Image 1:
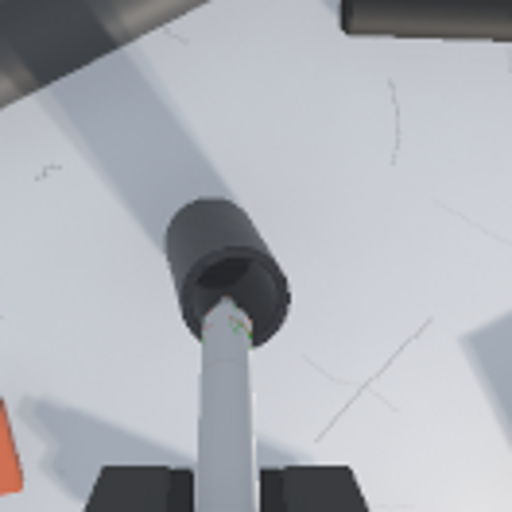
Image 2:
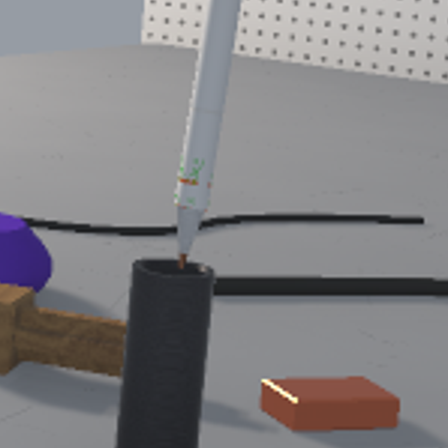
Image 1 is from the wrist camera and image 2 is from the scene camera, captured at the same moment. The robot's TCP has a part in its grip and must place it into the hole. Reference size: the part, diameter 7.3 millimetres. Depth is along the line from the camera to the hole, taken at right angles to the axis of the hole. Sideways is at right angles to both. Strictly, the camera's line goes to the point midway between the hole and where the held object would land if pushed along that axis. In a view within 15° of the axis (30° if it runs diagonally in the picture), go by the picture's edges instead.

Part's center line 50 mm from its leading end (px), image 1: (226, 431)
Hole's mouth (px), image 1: (235, 299)
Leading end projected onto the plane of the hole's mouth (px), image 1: (226, 296)
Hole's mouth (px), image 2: (173, 267)
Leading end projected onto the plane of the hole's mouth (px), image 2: (180, 268)
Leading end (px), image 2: (180, 267)
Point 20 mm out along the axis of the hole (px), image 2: (182, 178)
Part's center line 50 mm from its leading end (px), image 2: (217, 42)
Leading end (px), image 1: (226, 296)
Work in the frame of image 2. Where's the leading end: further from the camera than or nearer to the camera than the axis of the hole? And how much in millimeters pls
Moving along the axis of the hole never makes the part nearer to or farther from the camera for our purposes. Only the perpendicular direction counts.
0 mm
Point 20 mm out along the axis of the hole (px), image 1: (249, 331)
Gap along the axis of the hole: 0 mm
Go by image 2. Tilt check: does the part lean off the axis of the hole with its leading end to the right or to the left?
Left
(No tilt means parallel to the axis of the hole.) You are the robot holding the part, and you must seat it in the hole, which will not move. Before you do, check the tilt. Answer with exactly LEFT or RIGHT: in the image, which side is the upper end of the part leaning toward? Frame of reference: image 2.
RIGHT
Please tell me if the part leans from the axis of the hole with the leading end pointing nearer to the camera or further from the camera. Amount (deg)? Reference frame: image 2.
Nearer, 8°
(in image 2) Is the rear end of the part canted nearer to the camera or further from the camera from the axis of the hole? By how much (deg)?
Further, 8°
